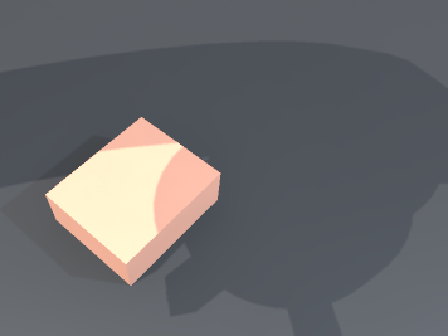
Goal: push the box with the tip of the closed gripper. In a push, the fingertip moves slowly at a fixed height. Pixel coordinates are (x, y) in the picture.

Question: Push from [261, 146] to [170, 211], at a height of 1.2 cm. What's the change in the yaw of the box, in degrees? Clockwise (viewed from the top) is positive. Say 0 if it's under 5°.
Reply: 31
